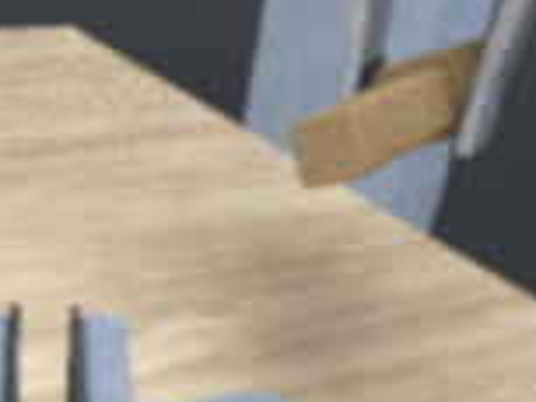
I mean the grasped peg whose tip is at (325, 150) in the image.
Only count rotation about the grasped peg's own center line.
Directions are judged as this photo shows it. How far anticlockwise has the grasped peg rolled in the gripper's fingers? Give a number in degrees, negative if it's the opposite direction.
28
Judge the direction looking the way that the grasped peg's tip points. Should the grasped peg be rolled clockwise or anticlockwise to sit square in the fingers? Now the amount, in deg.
28° anticlockwise
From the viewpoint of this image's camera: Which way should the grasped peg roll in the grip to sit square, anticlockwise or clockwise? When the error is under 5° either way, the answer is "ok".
Clockwise
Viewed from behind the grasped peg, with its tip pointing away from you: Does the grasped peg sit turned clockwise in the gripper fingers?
Yes
